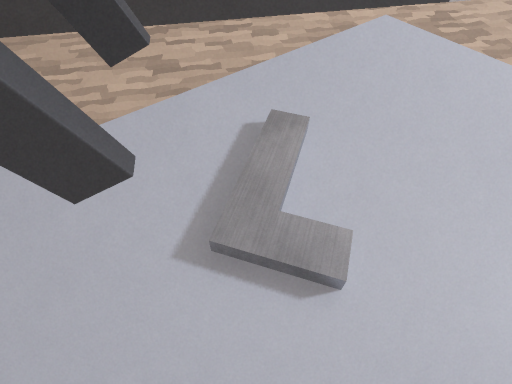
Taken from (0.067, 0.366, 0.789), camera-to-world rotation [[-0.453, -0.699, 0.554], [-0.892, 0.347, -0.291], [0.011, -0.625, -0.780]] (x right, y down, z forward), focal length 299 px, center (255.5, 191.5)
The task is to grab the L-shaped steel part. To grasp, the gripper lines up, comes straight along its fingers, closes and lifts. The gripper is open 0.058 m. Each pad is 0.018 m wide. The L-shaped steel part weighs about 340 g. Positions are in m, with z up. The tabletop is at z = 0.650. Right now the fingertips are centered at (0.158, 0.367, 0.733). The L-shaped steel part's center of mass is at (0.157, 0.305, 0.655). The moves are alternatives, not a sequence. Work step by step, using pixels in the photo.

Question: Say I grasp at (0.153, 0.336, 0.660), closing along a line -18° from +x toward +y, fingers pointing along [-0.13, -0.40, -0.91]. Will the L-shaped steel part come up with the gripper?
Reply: Open fingertips: (224, 170) and (237, 261)
Their height above the table: 0.010 m
Way in: clear.
The fingers overlap it by 0.004 m from their tips.
They meet a corner or a slope.
That's too steep for friction to hold.
Answer: No.

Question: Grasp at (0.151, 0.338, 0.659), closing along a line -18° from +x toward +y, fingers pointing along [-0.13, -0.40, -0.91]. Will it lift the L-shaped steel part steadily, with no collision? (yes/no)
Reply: Open fingertips: (222, 175) and (234, 267)
Their height above the table: 0.009 m
Way in: clear.
The fingers overlap it by 0.006 m from their tips.
They meet a corner or a slope.
That's too steep for friction to hold.
Answer: no

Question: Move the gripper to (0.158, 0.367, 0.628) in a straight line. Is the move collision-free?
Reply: Path of the gripper's tip: (120, 102) to (181, 255)
Height above the table: 0.083 m to -0.022 m
After 0.079 m, a finger hits the table at (155, 294).
Answer: No

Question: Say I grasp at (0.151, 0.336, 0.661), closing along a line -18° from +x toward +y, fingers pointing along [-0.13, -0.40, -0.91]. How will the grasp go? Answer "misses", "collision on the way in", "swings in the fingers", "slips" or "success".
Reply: Open fingertips: (226, 171) and (239, 263)
Their height above the table: 0.011 m
Way in: clear.
The fingers overlap it by 0.004 m from their tips.
They meet a corner or a slope.
That's too steep for friction to hold.
Answer: slips

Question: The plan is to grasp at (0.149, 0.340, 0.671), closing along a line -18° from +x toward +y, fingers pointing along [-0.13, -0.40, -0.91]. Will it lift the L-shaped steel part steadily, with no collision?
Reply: Open fingertips: (220, 163) and (232, 261)
Their height above the table: 0.021 m
Way in: clear.
Between the pads: nothing. They close 0.007 m short of it.
Answer: No
